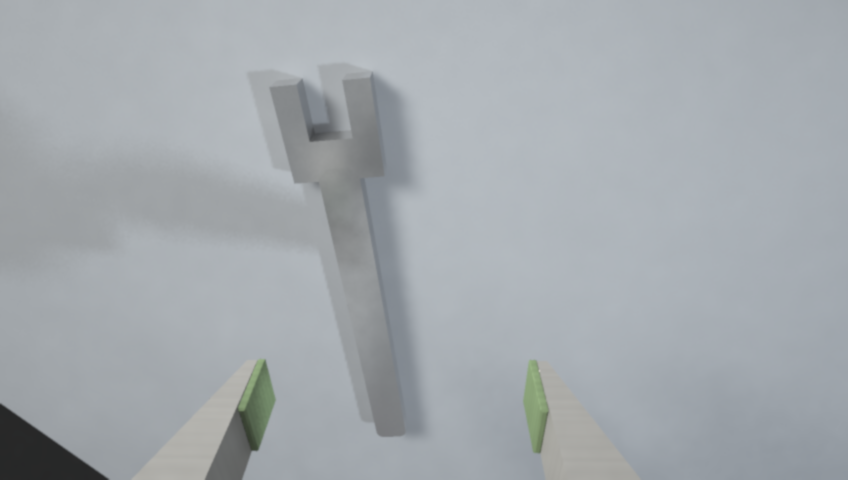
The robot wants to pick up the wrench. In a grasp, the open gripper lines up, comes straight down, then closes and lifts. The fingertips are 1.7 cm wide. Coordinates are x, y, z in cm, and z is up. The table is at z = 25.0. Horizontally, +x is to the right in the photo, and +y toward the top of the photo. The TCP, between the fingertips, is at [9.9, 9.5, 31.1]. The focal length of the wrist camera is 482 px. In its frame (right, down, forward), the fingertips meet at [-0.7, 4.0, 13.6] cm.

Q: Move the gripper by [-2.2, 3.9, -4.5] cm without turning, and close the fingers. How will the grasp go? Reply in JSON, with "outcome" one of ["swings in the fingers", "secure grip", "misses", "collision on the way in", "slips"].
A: {"outcome": "misses"}

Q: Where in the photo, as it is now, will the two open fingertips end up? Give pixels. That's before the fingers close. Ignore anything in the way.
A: [221, 186] and [445, 185]

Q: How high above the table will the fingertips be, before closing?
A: 1.6 cm

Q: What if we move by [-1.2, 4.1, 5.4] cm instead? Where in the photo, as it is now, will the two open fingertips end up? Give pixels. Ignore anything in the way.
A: [32, 466] and [533, 470]
